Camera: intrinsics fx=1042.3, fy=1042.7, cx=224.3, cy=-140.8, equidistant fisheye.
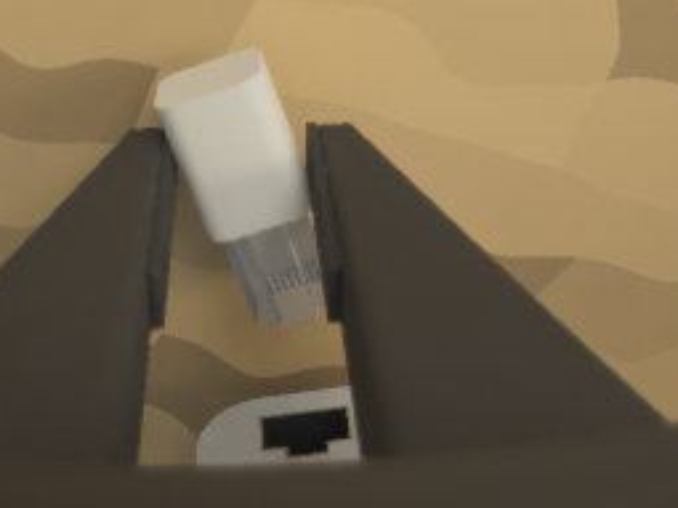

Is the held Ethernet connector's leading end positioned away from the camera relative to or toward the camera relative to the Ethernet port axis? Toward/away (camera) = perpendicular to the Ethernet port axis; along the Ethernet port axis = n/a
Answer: away
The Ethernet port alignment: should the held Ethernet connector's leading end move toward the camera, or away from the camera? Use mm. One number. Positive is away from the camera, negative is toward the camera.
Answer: -6.1
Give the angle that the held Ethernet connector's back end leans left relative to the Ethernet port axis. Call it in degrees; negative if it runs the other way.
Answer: 11
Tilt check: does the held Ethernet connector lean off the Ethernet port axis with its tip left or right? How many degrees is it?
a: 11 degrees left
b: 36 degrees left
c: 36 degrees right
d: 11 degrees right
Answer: d
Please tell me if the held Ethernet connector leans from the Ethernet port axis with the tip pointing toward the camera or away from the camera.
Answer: toward
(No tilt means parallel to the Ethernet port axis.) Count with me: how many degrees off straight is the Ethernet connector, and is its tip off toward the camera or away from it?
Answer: 3 degrees, toward the camera.
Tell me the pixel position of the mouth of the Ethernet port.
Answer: [305, 428]
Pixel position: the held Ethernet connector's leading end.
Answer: [299, 301]
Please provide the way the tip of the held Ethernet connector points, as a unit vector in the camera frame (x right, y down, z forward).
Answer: [0.35, 0.93, 0.11]
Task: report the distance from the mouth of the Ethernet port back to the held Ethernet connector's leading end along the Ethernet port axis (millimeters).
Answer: 17.8 mm
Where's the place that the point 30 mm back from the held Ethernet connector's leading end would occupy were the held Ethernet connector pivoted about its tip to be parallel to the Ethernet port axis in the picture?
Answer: [267, 104]
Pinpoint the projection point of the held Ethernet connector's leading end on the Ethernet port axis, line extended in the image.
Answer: [289, 329]
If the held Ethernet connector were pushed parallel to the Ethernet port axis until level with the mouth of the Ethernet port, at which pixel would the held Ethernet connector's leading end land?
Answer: [314, 399]
